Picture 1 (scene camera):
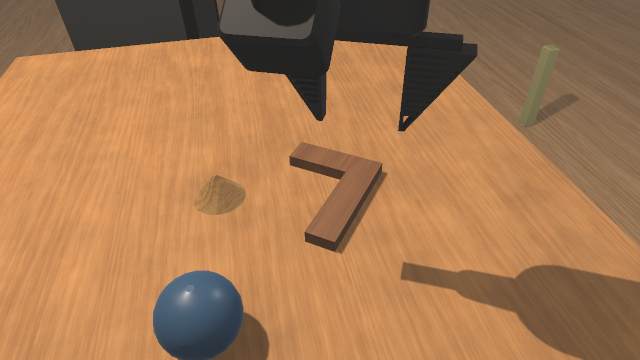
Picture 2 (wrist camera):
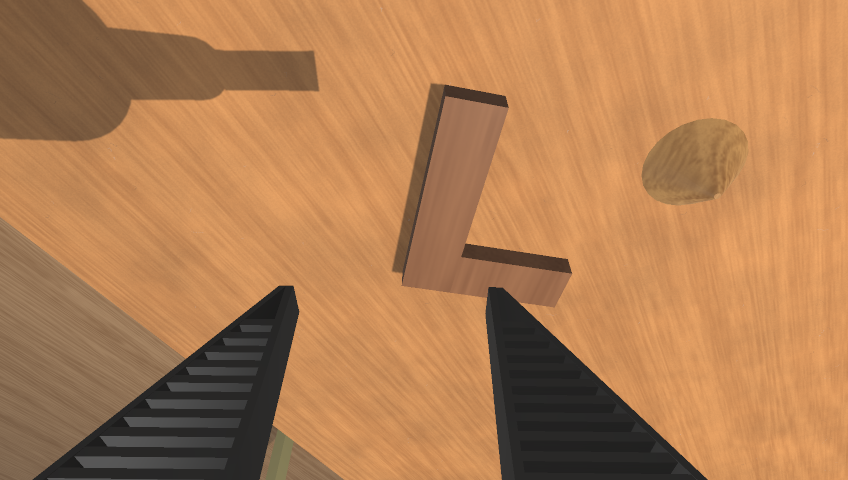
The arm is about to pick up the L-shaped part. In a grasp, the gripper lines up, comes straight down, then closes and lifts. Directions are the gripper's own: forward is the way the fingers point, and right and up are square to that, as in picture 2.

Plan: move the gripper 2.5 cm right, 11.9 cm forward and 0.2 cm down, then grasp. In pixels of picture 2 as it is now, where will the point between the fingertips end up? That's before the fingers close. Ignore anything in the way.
(466, 102)

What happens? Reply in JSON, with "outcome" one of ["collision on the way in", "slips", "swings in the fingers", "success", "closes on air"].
{"outcome": "success"}

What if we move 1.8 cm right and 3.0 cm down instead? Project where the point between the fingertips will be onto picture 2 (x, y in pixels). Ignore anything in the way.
(458, 372)

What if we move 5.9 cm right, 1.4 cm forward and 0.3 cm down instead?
(608, 273)

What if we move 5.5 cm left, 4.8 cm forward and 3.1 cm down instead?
(251, 260)

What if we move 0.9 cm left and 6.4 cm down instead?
(372, 432)

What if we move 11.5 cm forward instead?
(407, 101)

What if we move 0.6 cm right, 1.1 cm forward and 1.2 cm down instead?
(417, 301)

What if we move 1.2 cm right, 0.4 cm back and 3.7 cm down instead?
(437, 398)

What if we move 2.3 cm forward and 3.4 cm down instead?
(400, 319)
